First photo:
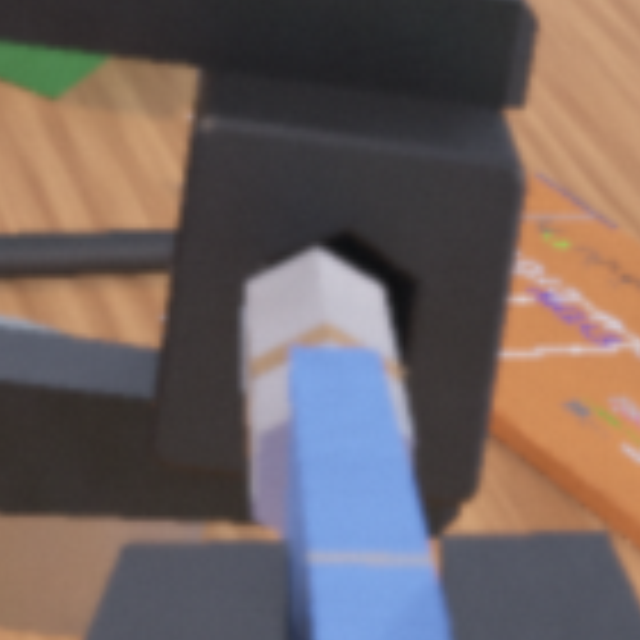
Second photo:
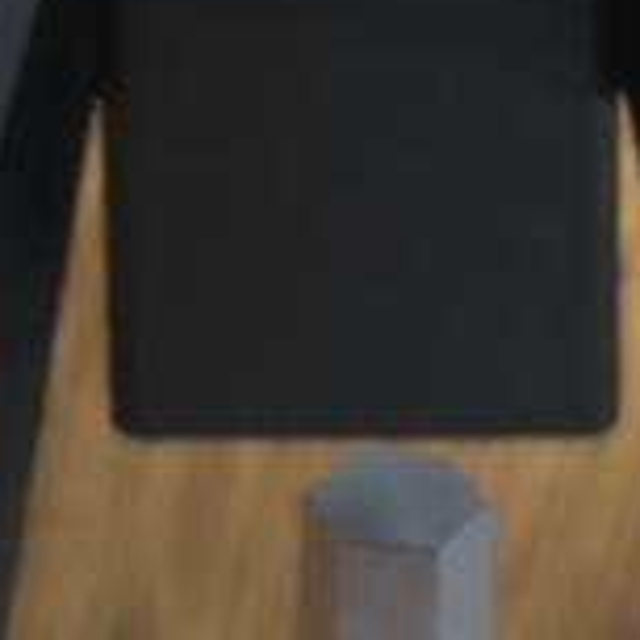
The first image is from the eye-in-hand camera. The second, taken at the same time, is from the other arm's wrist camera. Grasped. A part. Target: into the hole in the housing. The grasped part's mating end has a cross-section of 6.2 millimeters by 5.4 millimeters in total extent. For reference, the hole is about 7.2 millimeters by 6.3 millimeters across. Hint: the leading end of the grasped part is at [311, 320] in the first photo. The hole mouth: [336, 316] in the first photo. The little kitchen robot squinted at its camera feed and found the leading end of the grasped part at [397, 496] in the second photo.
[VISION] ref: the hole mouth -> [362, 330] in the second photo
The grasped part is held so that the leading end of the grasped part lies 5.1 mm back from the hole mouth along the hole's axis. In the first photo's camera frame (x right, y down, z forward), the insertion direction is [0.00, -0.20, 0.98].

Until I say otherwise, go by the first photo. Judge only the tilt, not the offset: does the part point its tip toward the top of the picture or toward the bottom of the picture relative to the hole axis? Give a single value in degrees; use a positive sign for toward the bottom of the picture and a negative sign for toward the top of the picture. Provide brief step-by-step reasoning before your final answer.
Tip at [311, 320]
30 mm back along its center line: [350, 607]
If it were straight, that would be at [321, 563]
The difference has a component of 44.1 px toward the bottom of the picture
At about 30.22 px/mm, that's 44.1 / 30.22 = 1.5 mm
Its back end leans asin(1.5 / 30) = 3° that way, so its tip points toward the top of the picture
Answer: -3

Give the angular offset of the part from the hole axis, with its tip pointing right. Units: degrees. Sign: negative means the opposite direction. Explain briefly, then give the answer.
Tip at [311, 320]
30 mm back along its center line: [350, 607]
If it were straight, that would be at [321, 563]
The difference has a component of 29.3 px right
At about 31.74 px/mm, that's 29.3 / 31.74 = 0.9 mm
Its back end leans asin(0.9 / 30) = 2° that way, so its tip points left
Answer: -2

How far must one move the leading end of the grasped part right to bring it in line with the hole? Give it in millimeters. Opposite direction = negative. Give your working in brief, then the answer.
Tip at [311, 320], hole at [336, 316]
Gap along the axis ≈ 5.1 mm
Pushed straight in, it lands at [310, 289]
Its miss has a component of 25.7 px left
Scale that way ≈ 23.89 px/mm
Offset = 25.7 / 23.89 = 1.1 mm
Answer: +1.1

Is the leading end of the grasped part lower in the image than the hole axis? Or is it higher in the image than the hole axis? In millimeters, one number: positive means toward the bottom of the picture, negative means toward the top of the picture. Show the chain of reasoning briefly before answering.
Tip at [311, 320], hole at [336, 316]
Gap along the axis ≈ 5.1 mm
Pushed straight in, it lands at [310, 289]
Its miss has a component of 27.3 px toward the top of the picture
Scale that way ≈ 23.16 px/mm
Offset = 27.3 / 23.16 = 1.2 mm
Answer: -1.2

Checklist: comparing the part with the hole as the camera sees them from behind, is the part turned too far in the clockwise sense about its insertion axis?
No
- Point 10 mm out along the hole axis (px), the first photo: [340, 382]
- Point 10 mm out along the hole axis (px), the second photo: [367, 614]
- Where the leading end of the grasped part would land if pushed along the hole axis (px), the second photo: [395, 349]

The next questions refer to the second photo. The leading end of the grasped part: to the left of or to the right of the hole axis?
Right

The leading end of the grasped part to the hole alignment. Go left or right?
Left
